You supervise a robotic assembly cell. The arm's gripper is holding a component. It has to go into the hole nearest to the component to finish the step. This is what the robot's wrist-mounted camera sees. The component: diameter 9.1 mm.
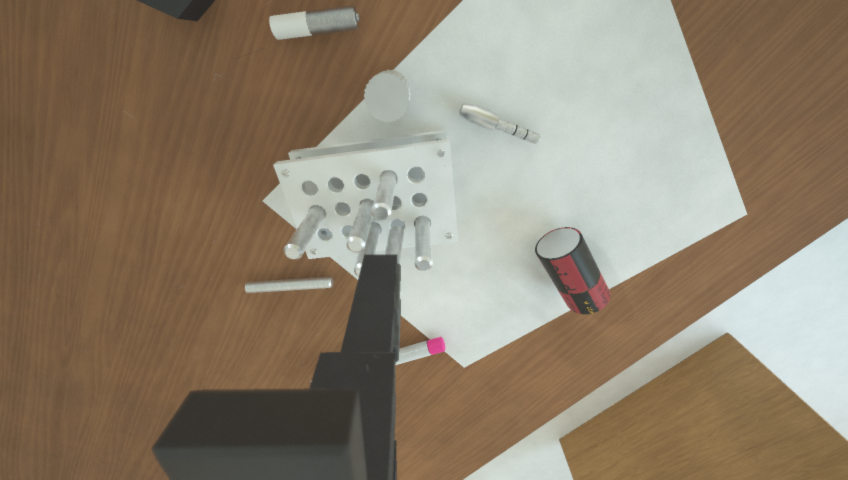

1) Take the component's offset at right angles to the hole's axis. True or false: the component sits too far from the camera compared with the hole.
False

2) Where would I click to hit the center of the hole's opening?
(397, 226)

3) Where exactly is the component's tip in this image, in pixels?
(396, 231)

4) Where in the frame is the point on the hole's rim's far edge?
(397, 232)

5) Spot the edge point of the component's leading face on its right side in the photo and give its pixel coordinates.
(402, 232)

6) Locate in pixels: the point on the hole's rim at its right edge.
(405, 227)

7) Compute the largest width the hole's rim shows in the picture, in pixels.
15

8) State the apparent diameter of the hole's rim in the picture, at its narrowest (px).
13

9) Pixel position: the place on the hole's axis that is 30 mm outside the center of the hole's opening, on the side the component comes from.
(394, 252)

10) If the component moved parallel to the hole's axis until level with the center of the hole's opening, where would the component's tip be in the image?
(397, 224)

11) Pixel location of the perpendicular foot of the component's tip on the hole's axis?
(396, 233)
